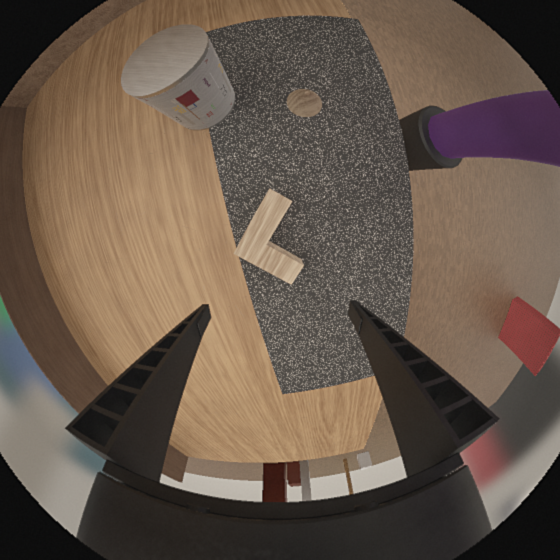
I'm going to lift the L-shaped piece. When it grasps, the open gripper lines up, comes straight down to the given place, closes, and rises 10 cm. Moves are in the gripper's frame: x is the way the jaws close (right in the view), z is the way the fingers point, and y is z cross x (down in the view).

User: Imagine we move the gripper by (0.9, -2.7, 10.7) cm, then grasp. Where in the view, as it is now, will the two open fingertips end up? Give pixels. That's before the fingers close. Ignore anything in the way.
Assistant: (243, 238) and (328, 236)

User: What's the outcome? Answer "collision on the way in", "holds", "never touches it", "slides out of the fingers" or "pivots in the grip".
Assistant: collision on the way in

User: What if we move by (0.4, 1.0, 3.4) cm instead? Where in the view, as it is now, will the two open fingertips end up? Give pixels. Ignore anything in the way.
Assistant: (227, 299) and (339, 296)

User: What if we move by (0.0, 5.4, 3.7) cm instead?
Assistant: (231, 337) and (329, 335)

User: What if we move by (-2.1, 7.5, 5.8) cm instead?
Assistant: (219, 339) and (304, 339)

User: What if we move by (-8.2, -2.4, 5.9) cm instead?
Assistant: (151, 258) and (239, 252)
